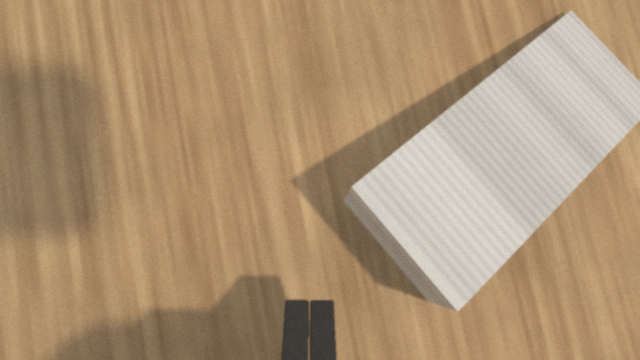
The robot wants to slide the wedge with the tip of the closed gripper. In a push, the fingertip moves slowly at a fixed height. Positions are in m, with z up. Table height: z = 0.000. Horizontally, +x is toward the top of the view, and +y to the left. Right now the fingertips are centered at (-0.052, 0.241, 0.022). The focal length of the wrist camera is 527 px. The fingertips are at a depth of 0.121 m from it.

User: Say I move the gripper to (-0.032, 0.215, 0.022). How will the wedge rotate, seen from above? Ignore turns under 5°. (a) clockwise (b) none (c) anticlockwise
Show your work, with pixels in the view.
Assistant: The push goes from (309, 321) to (419, 232).
In the view, it goes mostly right.
The center of mass is at (481, 172). Projected to the push's height, it's at (496, 164).
The push's line passes through the center of mass.
Pushing right, through the center of mass, slides it with almost no turn.
Answer: b
